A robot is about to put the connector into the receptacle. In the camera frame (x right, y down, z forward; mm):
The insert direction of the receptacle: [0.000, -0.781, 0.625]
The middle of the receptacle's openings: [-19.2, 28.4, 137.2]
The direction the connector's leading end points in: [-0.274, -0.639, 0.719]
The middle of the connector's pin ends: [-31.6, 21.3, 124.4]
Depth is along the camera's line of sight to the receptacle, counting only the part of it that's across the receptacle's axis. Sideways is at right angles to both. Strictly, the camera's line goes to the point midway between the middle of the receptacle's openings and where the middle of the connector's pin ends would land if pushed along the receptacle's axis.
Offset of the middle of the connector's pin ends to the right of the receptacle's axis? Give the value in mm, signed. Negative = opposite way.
-15.2
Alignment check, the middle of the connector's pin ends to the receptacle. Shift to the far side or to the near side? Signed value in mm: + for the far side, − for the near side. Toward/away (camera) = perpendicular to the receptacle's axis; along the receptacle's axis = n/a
11.5
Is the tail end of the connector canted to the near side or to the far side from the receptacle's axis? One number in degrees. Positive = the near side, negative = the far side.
12.9
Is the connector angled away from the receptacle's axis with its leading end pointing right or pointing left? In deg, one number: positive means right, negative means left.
-13.5
